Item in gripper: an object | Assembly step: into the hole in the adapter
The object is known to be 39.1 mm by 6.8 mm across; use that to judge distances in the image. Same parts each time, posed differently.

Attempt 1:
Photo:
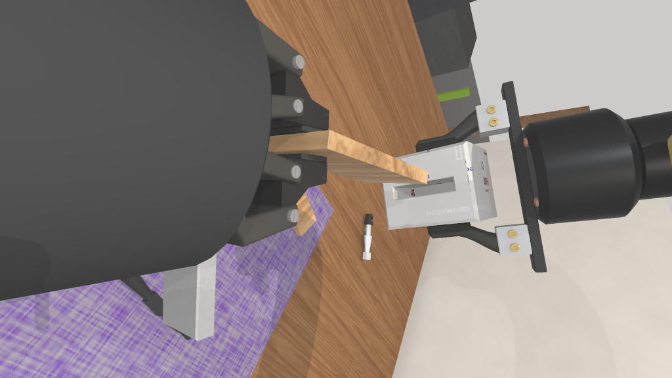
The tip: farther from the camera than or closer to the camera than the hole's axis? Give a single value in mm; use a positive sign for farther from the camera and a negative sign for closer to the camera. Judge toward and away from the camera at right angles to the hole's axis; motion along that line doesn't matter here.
5.8
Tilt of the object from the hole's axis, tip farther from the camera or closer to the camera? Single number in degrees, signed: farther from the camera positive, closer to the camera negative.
-2
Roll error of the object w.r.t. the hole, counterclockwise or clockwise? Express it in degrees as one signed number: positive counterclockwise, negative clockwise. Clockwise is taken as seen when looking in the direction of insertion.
-11
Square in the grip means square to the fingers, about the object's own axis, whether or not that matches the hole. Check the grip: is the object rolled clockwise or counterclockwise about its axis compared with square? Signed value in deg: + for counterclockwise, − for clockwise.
0
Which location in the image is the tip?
(395, 177)
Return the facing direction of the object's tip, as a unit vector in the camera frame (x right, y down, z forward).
[0.61, 0.13, 0.78]

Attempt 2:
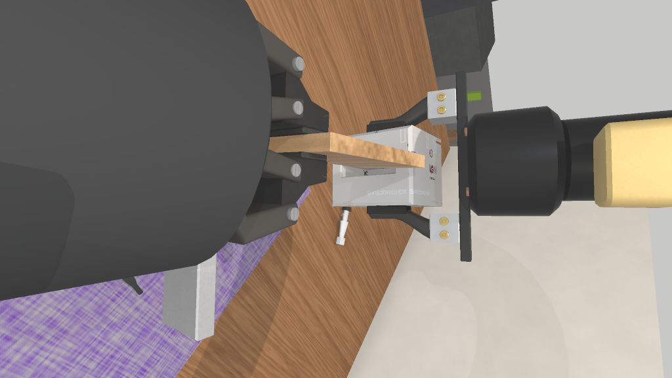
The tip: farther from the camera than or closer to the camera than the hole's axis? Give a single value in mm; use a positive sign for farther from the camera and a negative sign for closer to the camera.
-21.4
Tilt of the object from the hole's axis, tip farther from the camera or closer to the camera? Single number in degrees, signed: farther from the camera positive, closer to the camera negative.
1
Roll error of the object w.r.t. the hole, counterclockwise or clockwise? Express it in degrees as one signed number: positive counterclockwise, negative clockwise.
-4
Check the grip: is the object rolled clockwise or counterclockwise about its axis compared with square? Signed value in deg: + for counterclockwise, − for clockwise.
0
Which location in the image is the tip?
(393, 162)
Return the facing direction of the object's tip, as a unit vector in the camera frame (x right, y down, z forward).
[0.59, 0.02, 0.81]

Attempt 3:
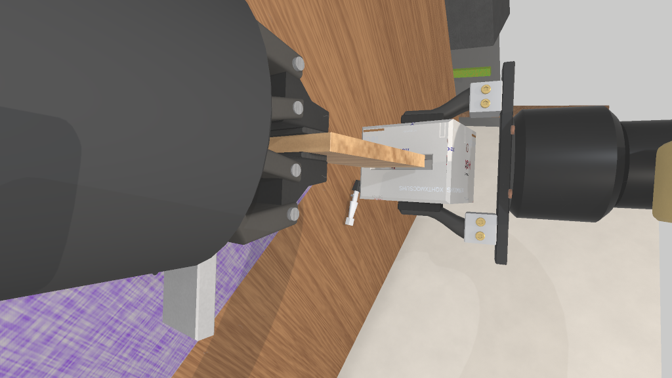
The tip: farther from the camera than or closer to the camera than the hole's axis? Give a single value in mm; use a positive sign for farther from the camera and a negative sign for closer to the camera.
-0.5
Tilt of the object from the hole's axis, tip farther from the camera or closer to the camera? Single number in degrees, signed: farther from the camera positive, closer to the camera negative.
0
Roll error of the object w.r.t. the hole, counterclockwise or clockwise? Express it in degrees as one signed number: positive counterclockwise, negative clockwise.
0
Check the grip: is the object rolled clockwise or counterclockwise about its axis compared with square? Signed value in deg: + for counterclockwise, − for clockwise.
0
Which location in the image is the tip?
(393, 161)
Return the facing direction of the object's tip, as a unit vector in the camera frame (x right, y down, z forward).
[0.59, 0.01, 0.81]

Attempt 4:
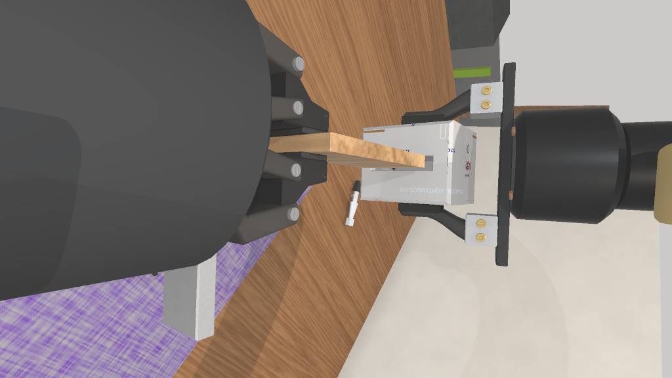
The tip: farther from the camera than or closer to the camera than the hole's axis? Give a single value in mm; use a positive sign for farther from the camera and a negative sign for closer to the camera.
0.0
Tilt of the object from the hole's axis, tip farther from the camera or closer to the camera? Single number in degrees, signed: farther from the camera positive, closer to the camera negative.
0
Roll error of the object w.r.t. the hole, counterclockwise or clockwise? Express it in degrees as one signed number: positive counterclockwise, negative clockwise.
0
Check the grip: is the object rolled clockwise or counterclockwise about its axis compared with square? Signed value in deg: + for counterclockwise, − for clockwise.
0
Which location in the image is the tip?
(393, 162)
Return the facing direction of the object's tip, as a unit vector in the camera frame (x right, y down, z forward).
[0.59, 0.02, 0.81]

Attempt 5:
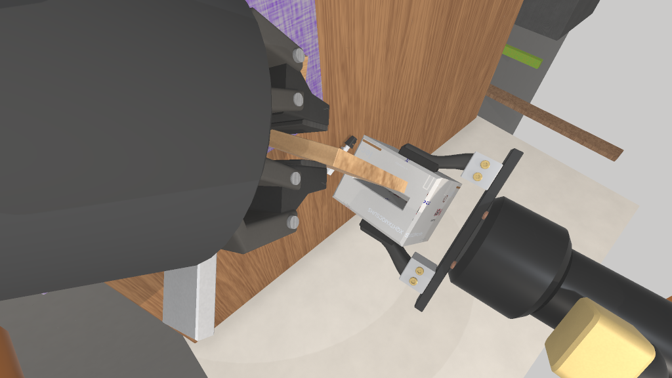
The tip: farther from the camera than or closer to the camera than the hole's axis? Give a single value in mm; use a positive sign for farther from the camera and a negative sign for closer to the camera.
-1.8
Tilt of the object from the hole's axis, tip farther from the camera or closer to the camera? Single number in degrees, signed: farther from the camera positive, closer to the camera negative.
4
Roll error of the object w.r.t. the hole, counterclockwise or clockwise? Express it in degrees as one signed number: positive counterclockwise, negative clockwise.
13
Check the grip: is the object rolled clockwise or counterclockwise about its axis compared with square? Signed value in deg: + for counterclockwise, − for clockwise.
-15
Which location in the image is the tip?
(376, 178)
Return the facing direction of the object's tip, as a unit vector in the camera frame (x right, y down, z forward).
[0.47, 0.12, 0.88]

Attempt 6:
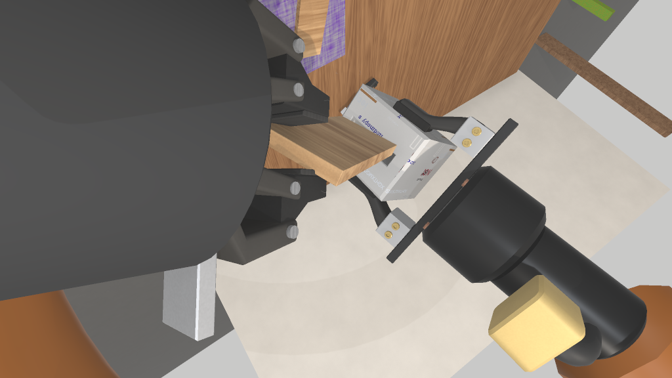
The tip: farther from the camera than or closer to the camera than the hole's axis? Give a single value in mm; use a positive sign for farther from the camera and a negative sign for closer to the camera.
-1.9
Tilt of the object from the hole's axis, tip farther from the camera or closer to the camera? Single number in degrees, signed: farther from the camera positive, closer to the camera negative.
16
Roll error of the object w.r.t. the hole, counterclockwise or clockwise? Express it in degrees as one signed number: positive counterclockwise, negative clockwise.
9
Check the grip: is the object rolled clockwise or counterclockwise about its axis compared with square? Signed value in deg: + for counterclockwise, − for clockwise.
-29
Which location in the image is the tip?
(366, 135)
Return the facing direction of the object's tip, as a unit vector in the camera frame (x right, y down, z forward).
[0.39, -0.23, 0.89]

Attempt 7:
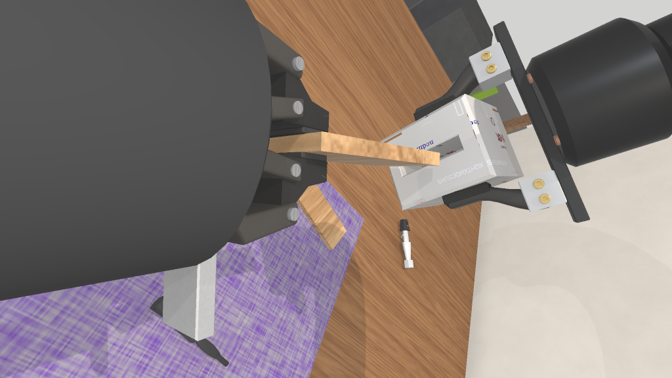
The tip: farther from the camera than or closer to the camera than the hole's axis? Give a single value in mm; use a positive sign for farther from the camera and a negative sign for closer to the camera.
5.7
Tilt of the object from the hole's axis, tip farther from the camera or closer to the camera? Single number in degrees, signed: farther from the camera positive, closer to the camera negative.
-1
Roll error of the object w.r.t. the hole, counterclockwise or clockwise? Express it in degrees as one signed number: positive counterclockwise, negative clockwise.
-21
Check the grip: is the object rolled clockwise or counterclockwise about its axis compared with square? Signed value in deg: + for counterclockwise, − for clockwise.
0
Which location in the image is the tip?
(408, 160)
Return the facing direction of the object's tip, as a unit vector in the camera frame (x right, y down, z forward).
[0.69, 0.01, 0.72]

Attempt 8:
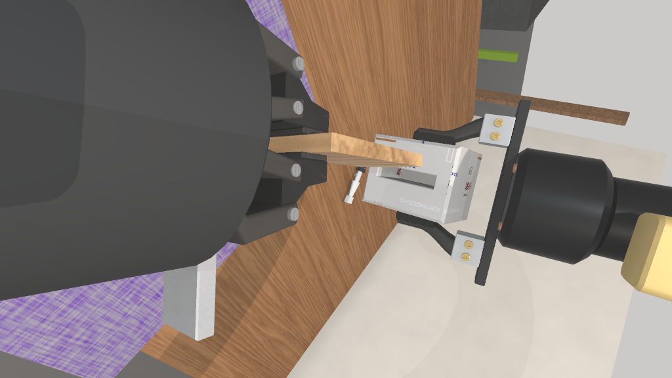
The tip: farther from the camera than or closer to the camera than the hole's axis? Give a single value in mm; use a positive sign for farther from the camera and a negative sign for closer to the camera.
-0.3
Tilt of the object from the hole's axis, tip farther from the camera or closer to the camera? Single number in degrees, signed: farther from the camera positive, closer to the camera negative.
1
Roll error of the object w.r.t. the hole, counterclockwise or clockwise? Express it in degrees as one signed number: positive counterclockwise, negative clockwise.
11
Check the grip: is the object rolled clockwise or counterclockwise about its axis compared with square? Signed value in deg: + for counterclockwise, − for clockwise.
0
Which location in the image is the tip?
(390, 161)
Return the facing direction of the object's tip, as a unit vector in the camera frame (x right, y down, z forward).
[0.58, 0.01, 0.82]
